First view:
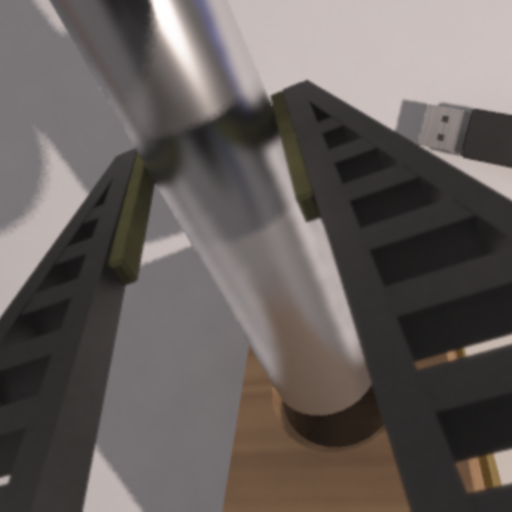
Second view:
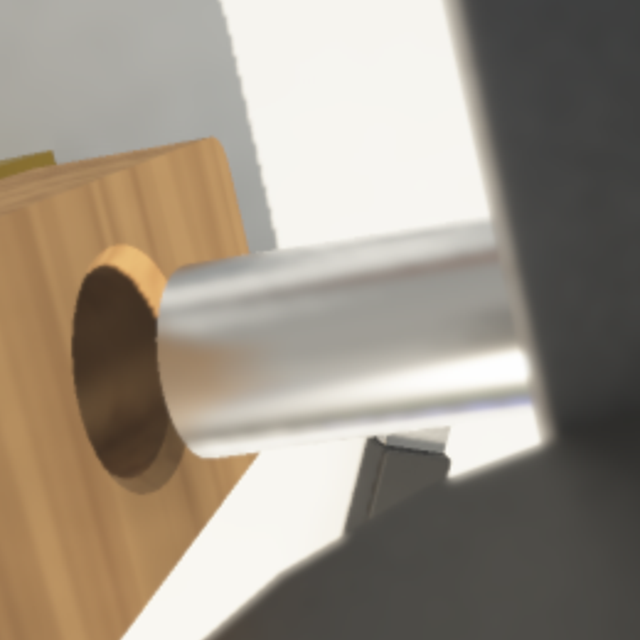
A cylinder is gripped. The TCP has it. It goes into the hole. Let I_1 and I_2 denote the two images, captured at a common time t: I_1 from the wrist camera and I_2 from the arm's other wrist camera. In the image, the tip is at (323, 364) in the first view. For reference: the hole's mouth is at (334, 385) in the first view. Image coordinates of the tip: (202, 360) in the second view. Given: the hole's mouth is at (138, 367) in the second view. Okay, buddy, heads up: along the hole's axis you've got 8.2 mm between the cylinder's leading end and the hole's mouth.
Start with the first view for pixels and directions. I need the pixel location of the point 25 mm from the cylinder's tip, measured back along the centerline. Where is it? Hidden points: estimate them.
(281, 281)
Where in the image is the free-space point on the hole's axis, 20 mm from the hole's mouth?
(304, 324)
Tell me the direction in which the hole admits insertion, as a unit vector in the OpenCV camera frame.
[0.40, 0.80, 0.44]
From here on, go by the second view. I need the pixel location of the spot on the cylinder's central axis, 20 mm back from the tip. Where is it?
(369, 335)
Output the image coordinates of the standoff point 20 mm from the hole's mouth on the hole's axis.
(301, 343)
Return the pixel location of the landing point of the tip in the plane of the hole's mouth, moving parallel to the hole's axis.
(135, 369)
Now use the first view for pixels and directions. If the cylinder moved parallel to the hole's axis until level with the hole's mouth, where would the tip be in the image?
(334, 388)
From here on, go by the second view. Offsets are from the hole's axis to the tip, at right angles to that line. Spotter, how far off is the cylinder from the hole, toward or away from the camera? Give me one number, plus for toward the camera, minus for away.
+1 mm
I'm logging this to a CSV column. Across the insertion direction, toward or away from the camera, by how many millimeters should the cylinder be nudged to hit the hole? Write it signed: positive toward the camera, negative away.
-1
